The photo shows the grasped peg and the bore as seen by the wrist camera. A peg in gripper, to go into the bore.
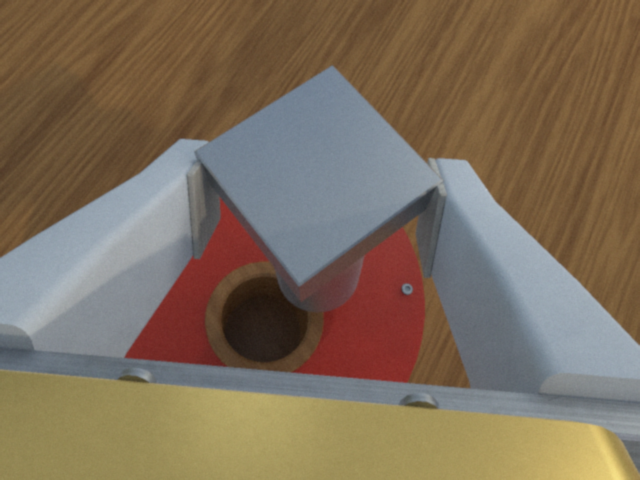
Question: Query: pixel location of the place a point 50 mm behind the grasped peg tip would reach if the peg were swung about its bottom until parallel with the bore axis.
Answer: [340, 226]

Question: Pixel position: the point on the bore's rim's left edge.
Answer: [221, 316]

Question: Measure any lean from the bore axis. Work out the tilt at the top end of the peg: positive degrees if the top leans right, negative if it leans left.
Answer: -8°

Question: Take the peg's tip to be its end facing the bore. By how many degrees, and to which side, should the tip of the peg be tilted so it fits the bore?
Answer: 8° to the left

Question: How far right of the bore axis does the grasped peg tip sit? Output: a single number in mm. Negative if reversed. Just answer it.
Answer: 19.6

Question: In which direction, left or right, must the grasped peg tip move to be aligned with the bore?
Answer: left

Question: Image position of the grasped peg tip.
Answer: [318, 273]

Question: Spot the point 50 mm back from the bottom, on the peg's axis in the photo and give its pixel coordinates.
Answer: [317, 223]

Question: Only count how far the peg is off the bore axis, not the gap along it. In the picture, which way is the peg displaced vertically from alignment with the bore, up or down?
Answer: Up

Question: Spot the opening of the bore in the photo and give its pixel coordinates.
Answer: [265, 317]

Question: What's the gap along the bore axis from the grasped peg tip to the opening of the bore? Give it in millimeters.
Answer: Can't tell exactly when looking along the axis: about 0 to 19 mm. A look from the side would settle it.

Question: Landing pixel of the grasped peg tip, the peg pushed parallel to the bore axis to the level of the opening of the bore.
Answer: [314, 281]

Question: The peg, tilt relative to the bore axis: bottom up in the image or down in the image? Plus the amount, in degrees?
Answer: down, 1°

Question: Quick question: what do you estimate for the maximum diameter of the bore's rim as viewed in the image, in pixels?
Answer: 88 px

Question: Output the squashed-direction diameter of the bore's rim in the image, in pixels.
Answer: 86 px
